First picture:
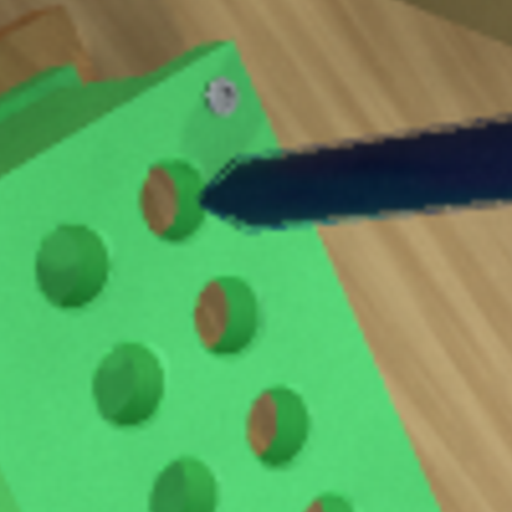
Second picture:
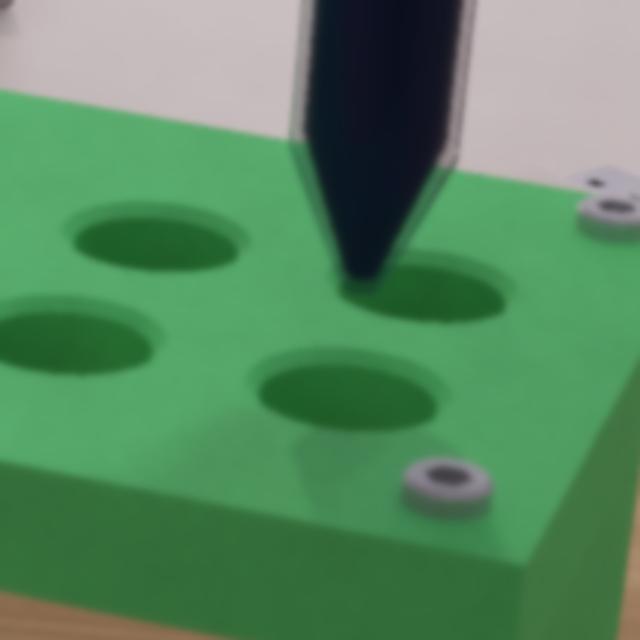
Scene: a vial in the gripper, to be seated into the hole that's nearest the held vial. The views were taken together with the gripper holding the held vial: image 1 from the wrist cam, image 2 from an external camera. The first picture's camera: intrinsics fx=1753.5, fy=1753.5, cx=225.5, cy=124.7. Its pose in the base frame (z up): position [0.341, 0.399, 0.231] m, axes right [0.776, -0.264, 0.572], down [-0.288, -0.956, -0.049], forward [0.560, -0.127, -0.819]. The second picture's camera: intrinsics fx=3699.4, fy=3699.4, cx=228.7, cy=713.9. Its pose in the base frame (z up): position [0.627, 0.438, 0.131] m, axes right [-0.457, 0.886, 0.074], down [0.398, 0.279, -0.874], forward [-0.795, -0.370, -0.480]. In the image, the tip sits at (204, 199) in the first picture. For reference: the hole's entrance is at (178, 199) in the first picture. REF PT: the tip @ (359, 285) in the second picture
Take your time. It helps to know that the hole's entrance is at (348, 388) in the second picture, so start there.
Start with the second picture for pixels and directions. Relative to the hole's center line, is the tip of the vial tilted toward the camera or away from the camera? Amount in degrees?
Away, 5 degrees
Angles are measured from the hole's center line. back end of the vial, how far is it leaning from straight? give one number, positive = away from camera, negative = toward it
-5°
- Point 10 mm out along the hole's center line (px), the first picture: (224, 198)
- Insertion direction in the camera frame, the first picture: [-0.57, 0.05, 0.82]
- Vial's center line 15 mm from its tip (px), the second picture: (386, 27)
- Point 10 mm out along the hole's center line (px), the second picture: (365, 217)
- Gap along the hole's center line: 0.0060 m
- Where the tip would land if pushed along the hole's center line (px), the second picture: (349, 387)
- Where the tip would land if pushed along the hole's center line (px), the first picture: (177, 200)
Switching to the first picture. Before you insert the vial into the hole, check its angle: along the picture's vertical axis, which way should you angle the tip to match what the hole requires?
Up
